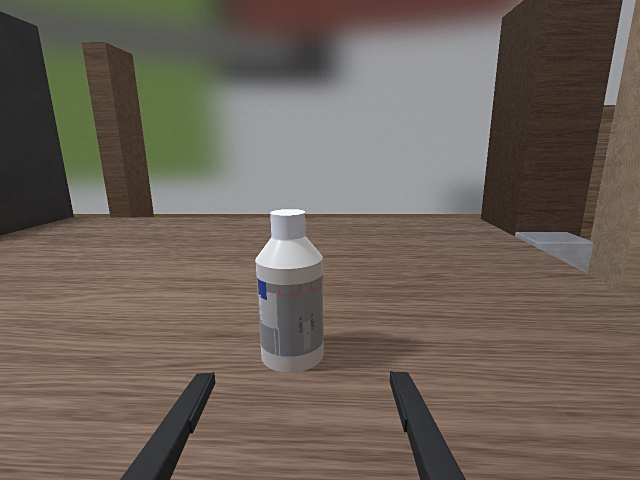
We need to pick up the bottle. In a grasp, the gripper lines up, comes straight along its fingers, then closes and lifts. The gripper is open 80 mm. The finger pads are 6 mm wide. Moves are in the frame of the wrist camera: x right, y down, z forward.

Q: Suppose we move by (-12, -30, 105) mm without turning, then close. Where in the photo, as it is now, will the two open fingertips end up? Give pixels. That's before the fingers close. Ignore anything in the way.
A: (240, 284) and (346, 283)

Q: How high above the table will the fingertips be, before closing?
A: 79 mm

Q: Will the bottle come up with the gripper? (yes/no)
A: no
